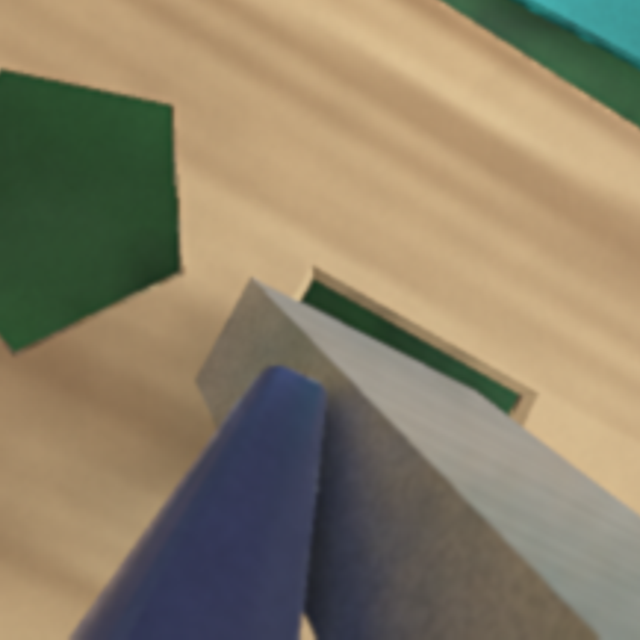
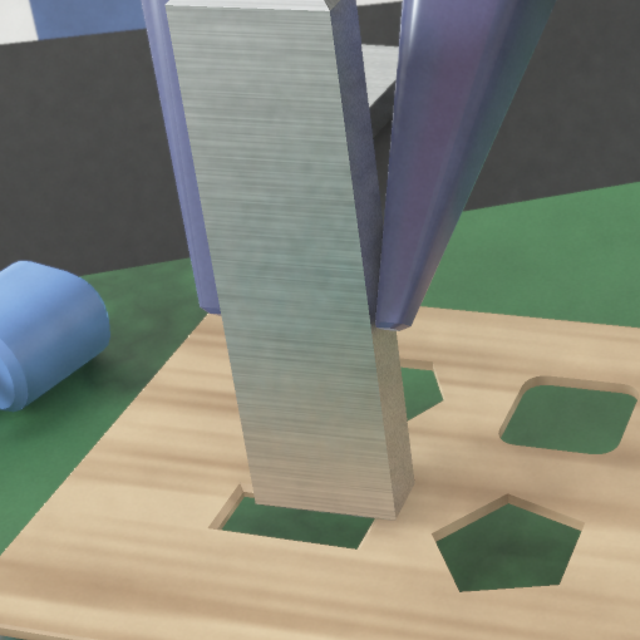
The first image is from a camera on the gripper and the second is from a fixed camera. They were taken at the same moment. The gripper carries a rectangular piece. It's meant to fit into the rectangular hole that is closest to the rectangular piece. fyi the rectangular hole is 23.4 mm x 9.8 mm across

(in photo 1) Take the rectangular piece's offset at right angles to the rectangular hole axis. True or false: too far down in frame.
False

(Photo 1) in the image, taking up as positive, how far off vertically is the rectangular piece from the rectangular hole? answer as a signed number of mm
+2 mm

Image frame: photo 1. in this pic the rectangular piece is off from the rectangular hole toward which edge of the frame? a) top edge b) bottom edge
a

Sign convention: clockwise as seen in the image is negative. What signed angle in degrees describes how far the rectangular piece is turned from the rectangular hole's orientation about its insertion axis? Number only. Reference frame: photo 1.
2

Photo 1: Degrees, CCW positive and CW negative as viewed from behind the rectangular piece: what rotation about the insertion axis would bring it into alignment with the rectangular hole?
-2°

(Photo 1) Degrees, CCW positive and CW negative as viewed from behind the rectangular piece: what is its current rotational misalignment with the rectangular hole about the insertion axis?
2°

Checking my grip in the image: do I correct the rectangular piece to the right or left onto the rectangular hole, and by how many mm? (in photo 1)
Right, 6 mm
